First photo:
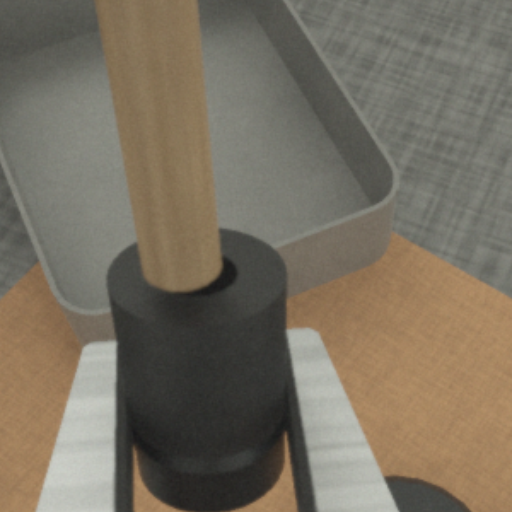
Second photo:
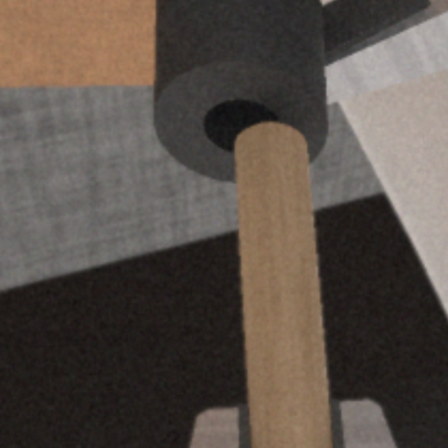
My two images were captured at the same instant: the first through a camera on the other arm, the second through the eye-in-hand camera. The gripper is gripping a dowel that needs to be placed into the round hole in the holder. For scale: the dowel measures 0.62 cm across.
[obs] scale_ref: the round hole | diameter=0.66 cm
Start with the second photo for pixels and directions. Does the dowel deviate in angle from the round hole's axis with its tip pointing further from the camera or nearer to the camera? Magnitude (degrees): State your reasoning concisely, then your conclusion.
If it were straight, the dowel would be seen about 49° from end-on
It's seen about 51° from end-on
Its rear end leans 51 - 49 = 2° further from the camera, so its tip points nearer to the camera
Answer: 2° nearer
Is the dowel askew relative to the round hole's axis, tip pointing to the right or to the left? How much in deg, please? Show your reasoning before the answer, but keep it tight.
Tip at (270, 142)
20 mm back along its center line: (285, 350)
If it were straight, that would be at (277, 347)
The difference has a component of 8.3 px to the right
At about 12.77 px/mm, that's 8.3 / 12.77 = 0.6 mm
Its rear end leans asin(0.6 / 20) = 2° that way, so its tip points to the left
Answer: 2° left
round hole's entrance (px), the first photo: (197, 273)
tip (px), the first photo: (183, 273)
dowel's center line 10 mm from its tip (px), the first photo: (167, 154)
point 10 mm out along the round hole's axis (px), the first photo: (188, 158)
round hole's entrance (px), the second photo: (242, 127)
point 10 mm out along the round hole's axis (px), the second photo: (244, 225)
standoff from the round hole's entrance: 1.4 mm
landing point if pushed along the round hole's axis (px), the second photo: (270, 129)
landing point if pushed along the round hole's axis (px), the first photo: (184, 288)
